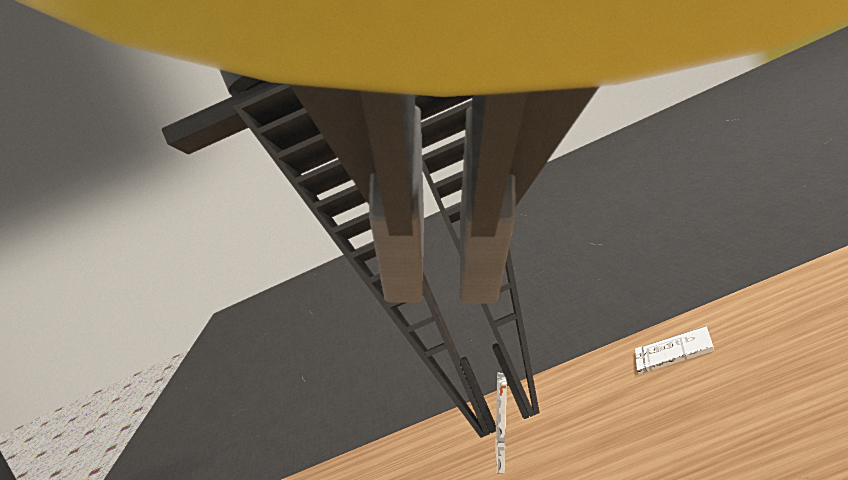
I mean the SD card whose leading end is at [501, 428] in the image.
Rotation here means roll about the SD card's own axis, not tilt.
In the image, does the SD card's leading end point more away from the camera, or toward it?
Toward
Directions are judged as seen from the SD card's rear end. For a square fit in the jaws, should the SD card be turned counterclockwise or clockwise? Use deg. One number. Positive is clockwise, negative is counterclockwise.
+25
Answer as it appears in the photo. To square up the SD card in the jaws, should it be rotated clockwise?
No
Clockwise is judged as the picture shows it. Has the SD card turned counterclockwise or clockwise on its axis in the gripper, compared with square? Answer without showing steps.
Clockwise
